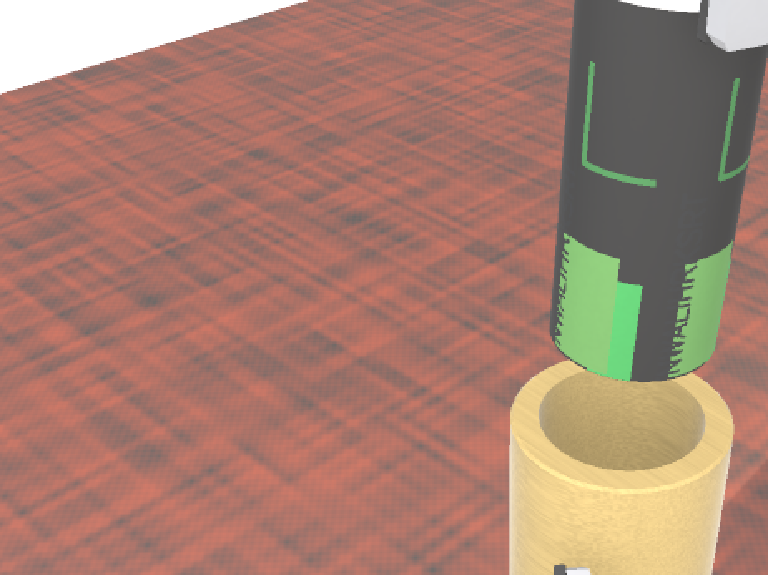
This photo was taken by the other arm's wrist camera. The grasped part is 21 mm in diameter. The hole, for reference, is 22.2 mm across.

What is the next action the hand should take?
Tilt the grasped part's top 2° to the left, pivoting on its leading end. Then slide it straight in.
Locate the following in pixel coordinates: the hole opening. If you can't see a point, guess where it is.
[621, 416]
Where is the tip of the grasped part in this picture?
[631, 335]
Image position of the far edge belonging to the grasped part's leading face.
[635, 291]
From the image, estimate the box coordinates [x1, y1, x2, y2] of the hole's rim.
[539, 367, 705, 470]
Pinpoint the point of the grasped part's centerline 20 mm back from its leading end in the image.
[650, 192]
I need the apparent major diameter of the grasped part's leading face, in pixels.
166
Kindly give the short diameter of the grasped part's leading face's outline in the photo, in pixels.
92
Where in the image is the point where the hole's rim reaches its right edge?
[705, 422]
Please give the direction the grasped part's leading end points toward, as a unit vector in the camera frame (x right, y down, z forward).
[-0.05, 0.80, 0.60]
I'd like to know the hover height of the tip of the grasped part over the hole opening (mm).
13
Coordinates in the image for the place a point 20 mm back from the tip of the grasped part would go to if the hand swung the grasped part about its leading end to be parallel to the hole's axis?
[643, 192]
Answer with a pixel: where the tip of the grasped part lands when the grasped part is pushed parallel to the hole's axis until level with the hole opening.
[625, 415]
